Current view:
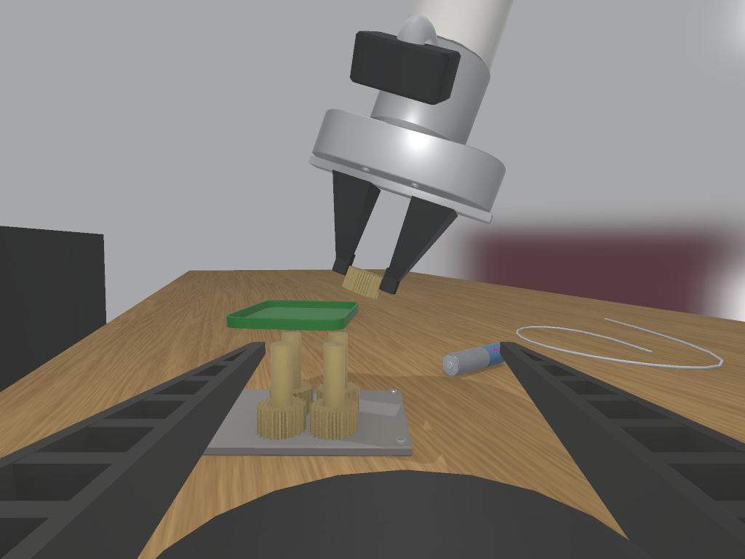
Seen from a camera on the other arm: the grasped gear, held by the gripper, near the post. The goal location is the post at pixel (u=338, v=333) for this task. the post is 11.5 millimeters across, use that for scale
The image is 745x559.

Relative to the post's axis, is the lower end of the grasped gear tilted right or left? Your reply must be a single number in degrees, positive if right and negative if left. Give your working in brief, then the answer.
Lower end at (359, 291)
10 mm back along its center line: (364, 278)
If it were straight, that would be at (359, 277)
The difference has a component of 4.8 px right
At about 1.47 px/mm, that's 4.8 / 1.47 = 3.3 mm
Its top leans asin(3.3 / 10) = 19° that way, so its lower end points left
So: -19
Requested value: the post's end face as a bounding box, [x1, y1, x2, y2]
[328, 331, 347, 335]
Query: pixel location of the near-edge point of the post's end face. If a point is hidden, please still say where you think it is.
(337, 335)
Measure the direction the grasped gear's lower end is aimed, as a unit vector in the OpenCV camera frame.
[-0.34, 0.94, 0.08]
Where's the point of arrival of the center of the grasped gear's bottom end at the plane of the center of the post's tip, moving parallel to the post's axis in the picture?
(359, 322)
